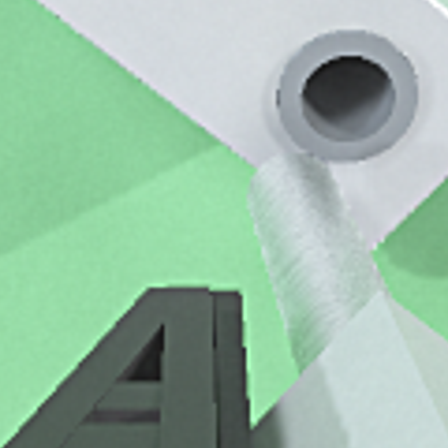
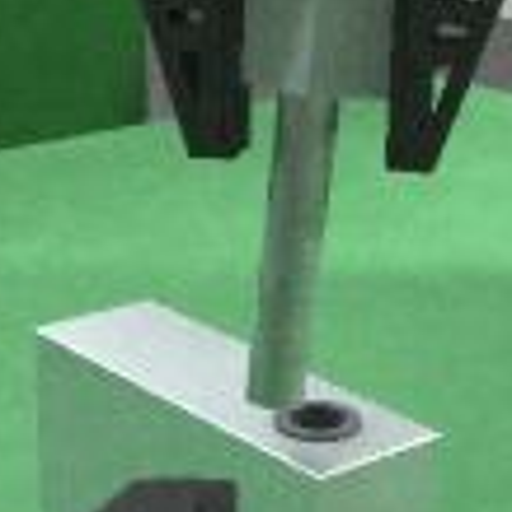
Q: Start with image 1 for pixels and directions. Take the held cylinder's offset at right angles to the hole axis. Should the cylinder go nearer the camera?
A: Yes
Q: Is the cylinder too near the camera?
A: No
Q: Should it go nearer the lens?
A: Yes
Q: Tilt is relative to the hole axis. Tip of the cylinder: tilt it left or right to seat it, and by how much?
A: Right by 5°
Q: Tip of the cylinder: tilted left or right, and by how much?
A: Left by 5°
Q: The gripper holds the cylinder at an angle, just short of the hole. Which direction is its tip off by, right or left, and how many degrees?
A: Left, 5 degrees
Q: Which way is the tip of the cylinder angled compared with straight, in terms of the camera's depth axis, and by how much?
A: Away from the camera, 6°
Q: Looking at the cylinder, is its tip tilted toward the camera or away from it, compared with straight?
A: away
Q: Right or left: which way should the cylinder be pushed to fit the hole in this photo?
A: It should be pushed to the right.
